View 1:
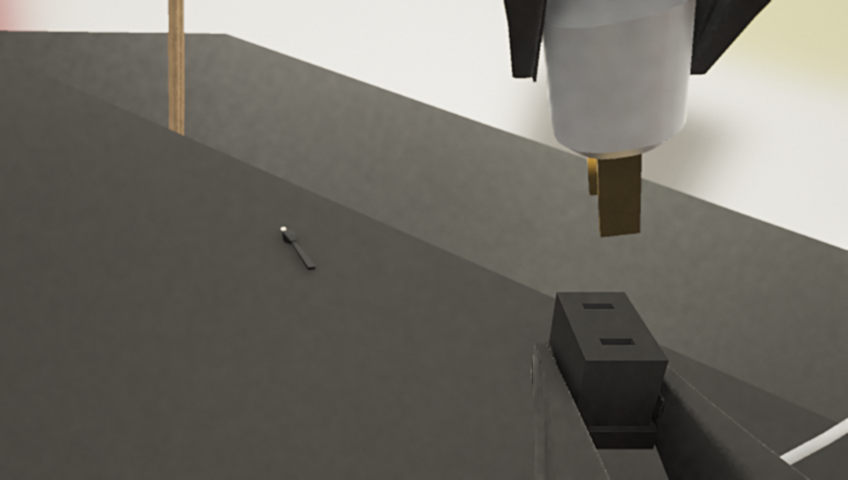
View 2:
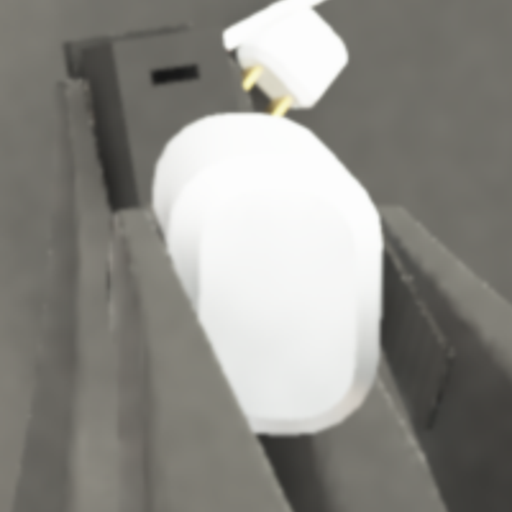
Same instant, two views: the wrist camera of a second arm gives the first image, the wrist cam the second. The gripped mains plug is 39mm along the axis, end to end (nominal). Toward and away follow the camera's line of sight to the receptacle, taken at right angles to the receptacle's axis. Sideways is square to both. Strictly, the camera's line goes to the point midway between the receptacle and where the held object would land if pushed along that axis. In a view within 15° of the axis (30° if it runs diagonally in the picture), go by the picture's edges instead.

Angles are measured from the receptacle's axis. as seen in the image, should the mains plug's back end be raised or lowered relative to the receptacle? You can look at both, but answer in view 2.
it should be raised.
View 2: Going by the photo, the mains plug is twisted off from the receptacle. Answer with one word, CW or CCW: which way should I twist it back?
CCW
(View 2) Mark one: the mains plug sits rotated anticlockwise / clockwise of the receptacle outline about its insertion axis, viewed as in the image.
clockwise
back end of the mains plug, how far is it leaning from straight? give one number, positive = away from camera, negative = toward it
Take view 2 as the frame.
-12°
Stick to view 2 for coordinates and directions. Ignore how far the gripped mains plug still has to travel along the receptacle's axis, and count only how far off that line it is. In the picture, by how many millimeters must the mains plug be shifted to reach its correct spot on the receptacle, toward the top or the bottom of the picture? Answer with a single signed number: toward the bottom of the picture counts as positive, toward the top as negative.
-8 mm
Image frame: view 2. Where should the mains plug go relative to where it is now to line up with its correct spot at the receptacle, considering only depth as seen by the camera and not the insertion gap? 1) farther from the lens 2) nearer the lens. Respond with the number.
1
